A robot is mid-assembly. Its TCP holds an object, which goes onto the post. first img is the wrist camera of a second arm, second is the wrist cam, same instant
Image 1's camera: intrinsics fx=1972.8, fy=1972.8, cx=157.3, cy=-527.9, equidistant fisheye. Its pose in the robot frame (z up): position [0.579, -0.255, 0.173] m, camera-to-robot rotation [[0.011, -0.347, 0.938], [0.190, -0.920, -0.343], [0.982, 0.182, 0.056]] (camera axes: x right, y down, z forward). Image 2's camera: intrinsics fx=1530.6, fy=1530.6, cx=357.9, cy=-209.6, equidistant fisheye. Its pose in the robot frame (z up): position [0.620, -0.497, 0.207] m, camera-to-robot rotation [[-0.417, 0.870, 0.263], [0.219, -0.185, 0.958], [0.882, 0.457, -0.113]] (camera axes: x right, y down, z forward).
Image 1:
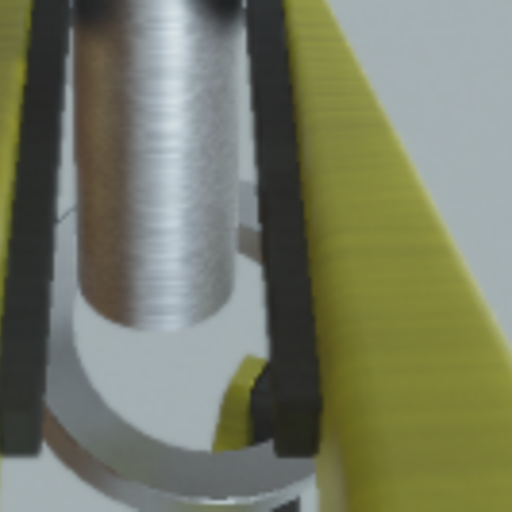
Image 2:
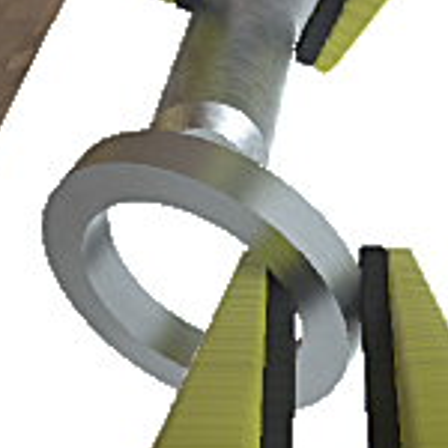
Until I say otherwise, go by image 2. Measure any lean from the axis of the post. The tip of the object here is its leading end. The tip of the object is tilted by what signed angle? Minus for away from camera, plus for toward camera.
+18.2°
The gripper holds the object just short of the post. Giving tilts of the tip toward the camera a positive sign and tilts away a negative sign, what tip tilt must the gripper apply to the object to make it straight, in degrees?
-18.2°
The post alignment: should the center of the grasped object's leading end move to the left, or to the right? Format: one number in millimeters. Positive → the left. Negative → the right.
3.4
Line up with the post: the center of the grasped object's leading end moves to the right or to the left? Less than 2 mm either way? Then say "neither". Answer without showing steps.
left
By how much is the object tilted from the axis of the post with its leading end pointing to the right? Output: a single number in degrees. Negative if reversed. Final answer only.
15.7
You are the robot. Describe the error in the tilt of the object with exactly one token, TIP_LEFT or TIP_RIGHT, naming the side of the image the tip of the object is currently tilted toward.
TIP_RIGHT
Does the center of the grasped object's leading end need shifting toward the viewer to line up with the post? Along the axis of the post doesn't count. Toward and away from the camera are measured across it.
yes
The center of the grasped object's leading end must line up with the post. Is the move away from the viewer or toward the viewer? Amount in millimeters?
toward, 4.7 mm
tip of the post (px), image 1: x=156, y=294
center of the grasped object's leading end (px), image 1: x=205, y=329
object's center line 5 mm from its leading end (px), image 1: x=191, y=352
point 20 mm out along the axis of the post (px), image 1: x=155, y=453
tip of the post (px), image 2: x=202, y=167
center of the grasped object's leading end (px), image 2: x=214, y=259
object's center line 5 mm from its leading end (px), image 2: x=189, y=295
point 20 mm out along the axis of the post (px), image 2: x=169, y=280
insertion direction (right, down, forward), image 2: [0.05, -0.27, 0.96]
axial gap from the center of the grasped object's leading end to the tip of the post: 8.2 mm
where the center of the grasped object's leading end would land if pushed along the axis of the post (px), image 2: x=225, y=215
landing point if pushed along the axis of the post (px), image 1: x=206, y=261
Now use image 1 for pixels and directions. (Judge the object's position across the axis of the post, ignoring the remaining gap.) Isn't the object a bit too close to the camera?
No
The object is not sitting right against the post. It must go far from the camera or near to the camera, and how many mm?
Near to the camera, by 4.1 mm.
